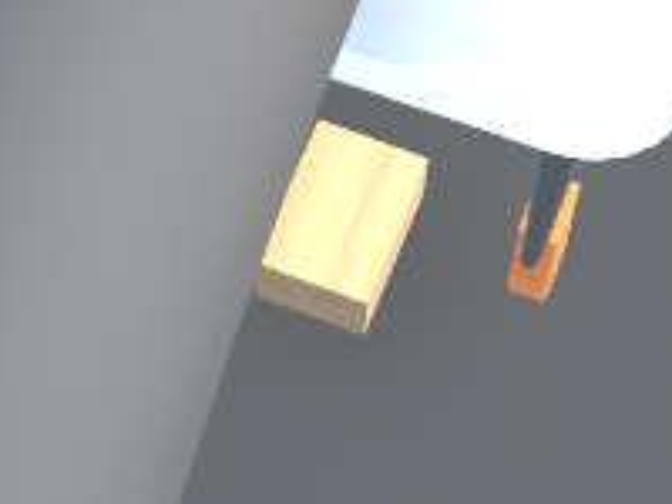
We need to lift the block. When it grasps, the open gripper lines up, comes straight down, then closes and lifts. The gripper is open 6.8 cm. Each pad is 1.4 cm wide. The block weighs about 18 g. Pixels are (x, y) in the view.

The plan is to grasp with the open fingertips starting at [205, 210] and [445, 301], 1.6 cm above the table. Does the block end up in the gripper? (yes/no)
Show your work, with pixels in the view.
Way in: clear.
The fingers overlap it by 0.5 cm from their tips.
Width at the pads: 3.0 cm
Once gripped, the pads press on it head-on.
Weight: about 18 g
Center of mass: [341, 227], 1.2 cm horizontally from the middle of where it's gripped
The pads can hold that.
Answer: yes
